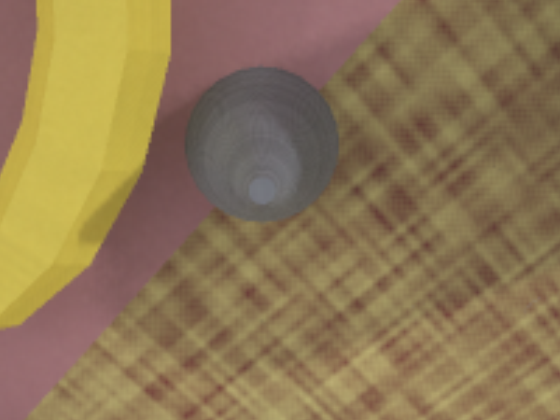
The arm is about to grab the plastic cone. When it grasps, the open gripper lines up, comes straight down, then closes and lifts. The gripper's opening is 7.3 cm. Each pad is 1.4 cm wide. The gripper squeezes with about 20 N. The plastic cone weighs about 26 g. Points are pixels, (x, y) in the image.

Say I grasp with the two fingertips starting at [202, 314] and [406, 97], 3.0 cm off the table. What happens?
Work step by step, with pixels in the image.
Way in: clear.
The fingers overlap it by 1.1 cm from their tips.
They meet a corner or a slope.
That's too steep for friction to hold.
Answer: It slips out as the fingers close.
